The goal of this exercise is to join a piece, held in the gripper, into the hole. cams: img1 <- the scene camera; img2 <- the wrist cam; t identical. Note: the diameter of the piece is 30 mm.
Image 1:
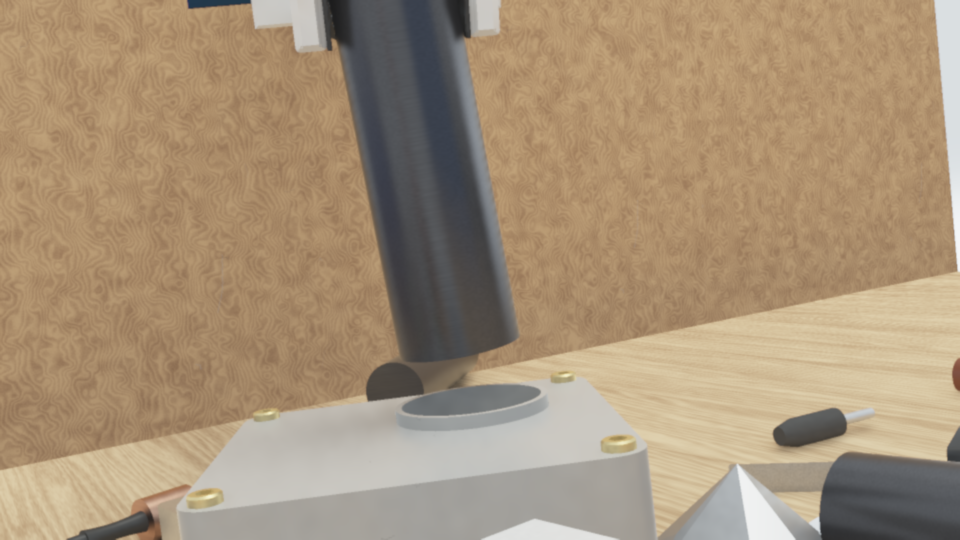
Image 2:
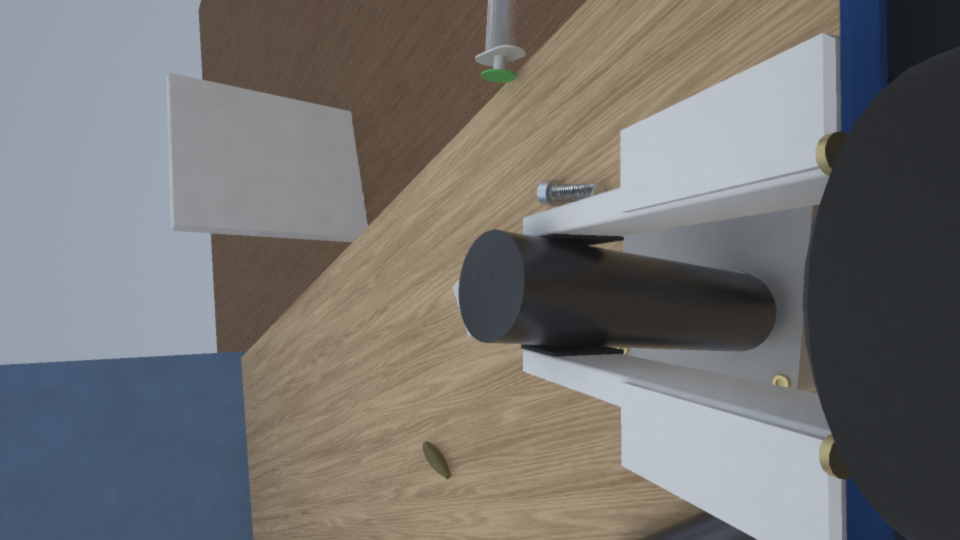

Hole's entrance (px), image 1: [471, 399]
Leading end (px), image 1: [459, 345]
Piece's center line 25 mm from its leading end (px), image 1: [440, 246]
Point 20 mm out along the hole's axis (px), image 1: [461, 314]
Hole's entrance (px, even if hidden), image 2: [722, 310]
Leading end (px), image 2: [737, 312]
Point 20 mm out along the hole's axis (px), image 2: [694, 310]
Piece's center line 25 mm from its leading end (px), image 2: [697, 307]
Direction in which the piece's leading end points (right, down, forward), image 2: [0.82, 0.10, 0.57]
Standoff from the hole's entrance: 11.1 mm
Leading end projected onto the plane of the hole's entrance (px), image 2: [752, 311]
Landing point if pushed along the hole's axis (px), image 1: [465, 390]

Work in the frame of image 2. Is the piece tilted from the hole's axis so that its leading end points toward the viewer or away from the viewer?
Toward

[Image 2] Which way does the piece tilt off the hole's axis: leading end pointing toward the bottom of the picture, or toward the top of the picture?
Down

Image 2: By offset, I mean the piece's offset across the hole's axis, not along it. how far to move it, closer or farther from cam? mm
farther, 12.4 mm

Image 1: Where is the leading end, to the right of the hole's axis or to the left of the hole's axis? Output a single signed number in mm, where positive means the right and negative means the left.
-1.2
